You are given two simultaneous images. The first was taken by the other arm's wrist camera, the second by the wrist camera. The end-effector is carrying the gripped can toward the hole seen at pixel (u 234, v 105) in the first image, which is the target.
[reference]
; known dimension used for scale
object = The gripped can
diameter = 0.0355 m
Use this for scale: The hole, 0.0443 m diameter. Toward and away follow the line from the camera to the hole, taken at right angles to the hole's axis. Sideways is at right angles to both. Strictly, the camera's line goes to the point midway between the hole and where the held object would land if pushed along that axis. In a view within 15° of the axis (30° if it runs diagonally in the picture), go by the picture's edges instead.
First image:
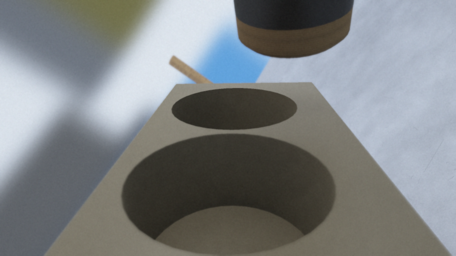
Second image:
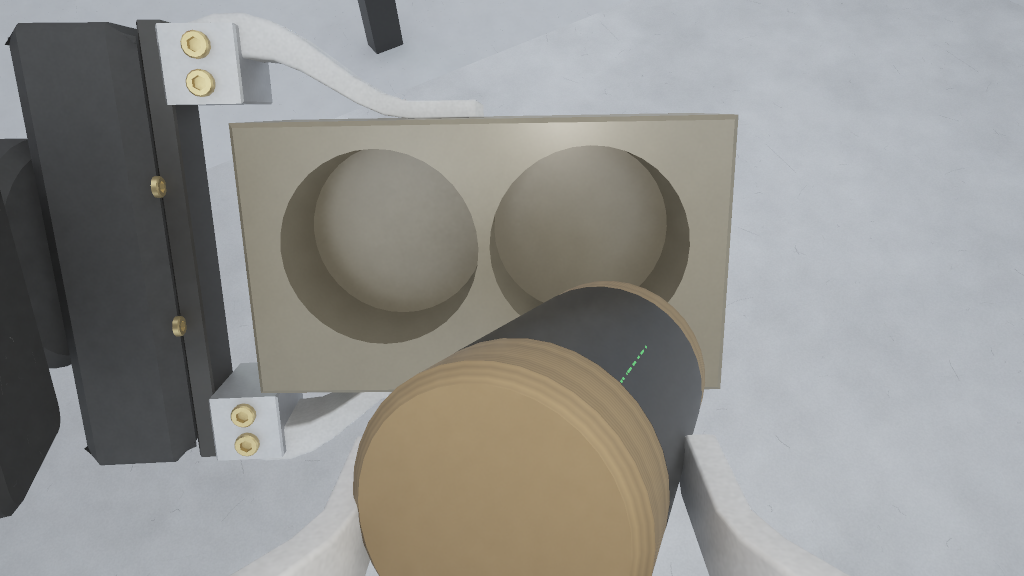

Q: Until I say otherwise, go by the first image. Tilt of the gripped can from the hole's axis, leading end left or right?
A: Right
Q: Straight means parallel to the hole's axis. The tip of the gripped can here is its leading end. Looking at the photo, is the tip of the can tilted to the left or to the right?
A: To the right.
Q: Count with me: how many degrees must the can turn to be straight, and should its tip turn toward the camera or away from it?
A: 20 degrees, toward the camera.
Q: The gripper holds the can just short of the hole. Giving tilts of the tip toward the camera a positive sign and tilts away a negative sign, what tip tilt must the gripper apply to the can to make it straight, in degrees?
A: +20°
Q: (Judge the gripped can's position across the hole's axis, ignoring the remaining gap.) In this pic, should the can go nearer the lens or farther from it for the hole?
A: Nearer
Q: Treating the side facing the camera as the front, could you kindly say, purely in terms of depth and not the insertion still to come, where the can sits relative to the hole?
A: Behind it
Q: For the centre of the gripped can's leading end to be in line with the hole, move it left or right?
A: Left
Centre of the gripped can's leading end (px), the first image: (291, 33)
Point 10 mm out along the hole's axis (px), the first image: (233, 77)
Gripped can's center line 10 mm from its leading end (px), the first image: (291, 3)
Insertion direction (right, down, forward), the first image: [0.02, 0.92, 0.40]
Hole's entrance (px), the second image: (589, 247)
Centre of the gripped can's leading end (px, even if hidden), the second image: (611, 369)
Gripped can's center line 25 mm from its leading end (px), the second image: (579, 409)
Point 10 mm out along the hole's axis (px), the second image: (593, 256)
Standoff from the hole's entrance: 23.9 mm
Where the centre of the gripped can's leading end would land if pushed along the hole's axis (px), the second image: (598, 330)
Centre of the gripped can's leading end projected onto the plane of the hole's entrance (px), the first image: (287, 102)
